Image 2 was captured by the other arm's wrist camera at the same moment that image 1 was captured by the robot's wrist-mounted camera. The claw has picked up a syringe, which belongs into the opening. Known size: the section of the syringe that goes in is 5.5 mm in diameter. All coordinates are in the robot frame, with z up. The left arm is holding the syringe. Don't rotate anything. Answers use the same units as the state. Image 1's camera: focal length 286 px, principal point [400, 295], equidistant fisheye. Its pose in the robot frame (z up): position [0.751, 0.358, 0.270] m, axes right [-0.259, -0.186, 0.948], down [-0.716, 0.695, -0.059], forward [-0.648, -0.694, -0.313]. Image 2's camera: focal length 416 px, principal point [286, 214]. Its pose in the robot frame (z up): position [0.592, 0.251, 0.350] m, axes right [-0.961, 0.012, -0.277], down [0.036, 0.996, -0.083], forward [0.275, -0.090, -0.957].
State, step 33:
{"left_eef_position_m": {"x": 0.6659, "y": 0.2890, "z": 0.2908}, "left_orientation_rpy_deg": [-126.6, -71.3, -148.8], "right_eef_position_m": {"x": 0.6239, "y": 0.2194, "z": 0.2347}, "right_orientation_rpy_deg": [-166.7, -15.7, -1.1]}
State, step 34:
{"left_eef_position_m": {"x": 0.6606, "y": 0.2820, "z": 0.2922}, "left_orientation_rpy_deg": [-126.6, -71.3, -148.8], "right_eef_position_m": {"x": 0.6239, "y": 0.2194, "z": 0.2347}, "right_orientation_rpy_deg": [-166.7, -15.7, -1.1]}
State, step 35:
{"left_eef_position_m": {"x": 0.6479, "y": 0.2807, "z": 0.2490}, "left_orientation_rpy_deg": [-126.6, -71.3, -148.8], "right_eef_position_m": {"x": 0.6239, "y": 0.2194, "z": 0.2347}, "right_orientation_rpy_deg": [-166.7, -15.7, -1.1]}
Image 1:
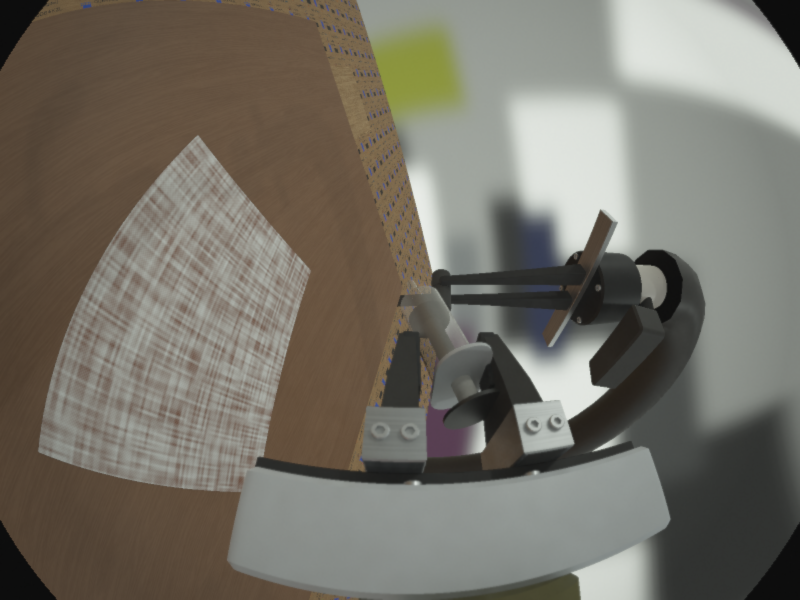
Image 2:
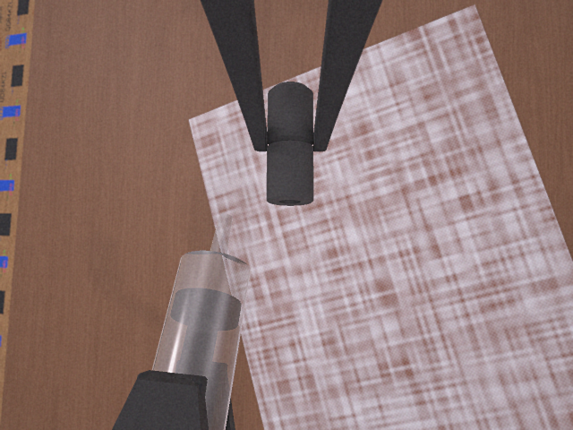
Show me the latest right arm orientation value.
[-166.7, -15.7, -1.1]
